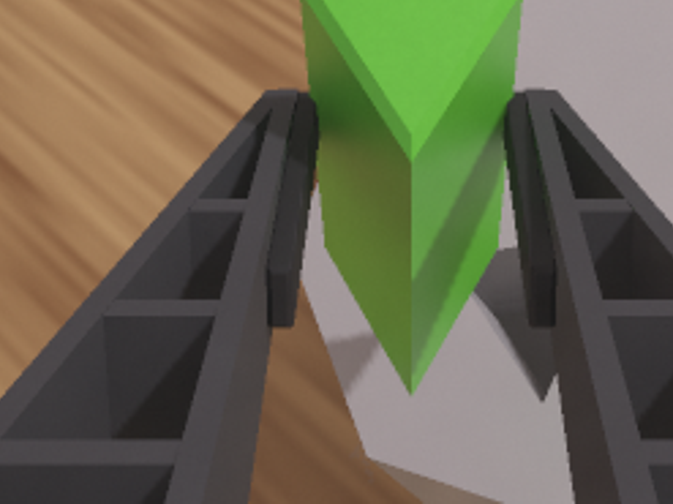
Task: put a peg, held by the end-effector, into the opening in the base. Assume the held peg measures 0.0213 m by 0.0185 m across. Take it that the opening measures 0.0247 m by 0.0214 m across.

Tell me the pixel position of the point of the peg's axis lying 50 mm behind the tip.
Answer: (411, 69)
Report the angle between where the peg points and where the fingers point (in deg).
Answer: 57 deg
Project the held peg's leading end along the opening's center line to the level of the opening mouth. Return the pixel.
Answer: (463, 355)
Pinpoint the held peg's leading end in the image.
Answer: (411, 298)
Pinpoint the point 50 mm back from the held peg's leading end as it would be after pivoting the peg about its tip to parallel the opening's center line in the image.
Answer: (226, 97)
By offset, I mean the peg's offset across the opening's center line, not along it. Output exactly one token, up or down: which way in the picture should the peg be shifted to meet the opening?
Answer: up
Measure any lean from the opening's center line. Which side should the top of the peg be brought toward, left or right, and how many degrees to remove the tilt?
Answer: Left, 21°
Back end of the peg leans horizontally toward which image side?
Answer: Right
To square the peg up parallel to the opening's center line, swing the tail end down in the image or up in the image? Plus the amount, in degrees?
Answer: Down, 1 deg
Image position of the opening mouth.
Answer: (535, 294)
